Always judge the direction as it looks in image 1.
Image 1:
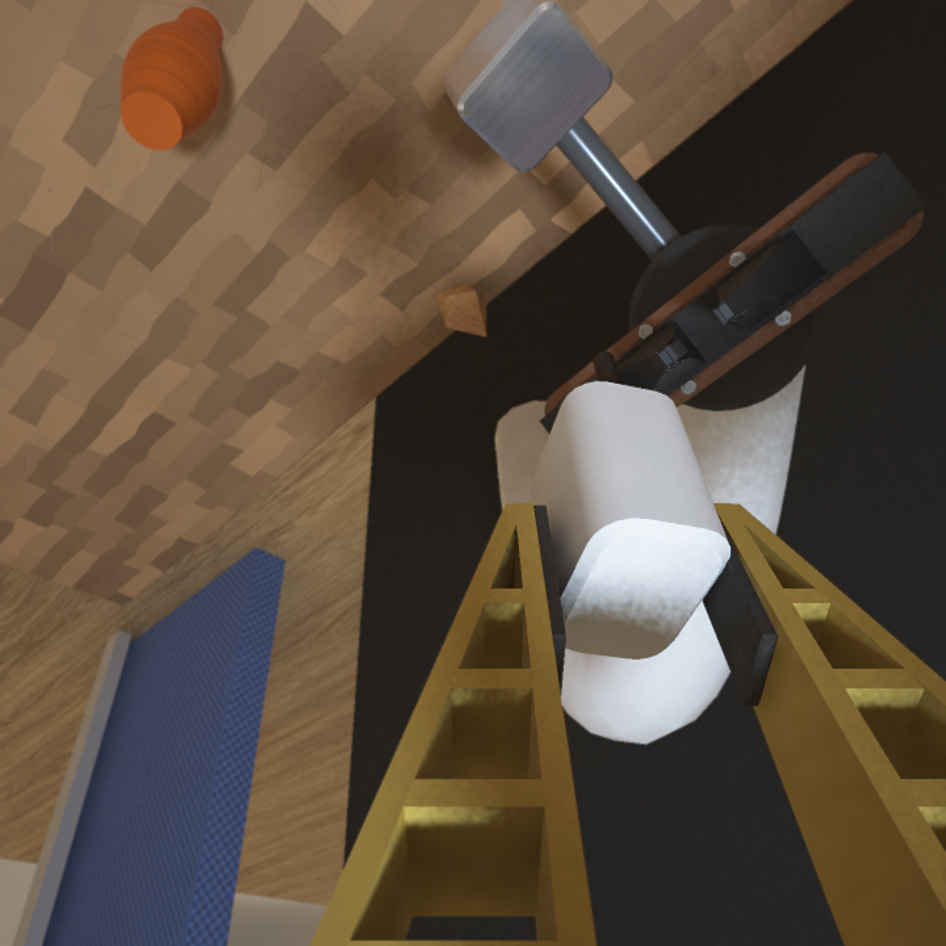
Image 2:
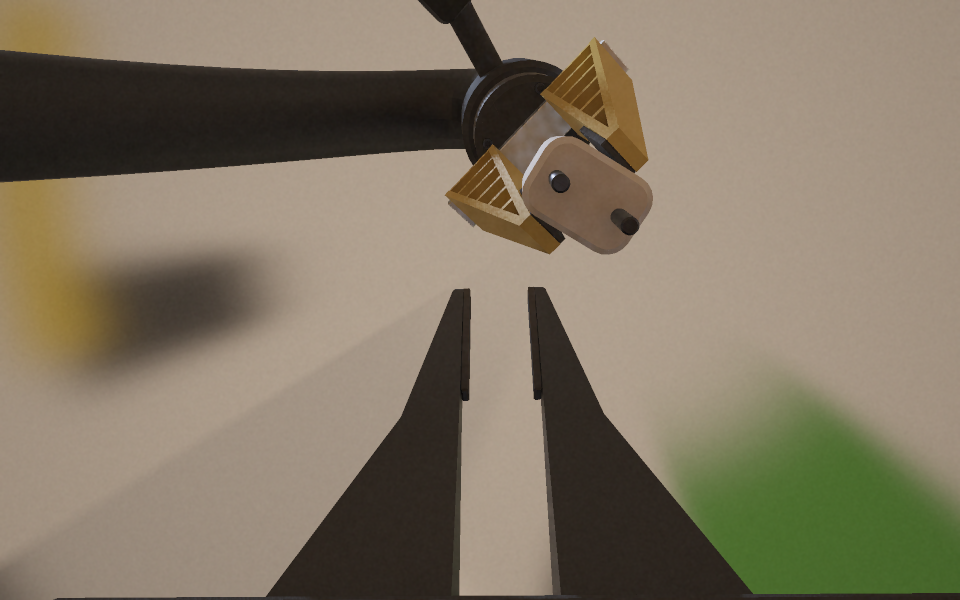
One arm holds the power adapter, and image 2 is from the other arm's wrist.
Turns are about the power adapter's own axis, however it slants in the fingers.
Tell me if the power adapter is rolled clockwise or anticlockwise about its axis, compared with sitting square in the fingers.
clockwise

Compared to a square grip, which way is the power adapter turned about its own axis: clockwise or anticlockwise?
clockwise
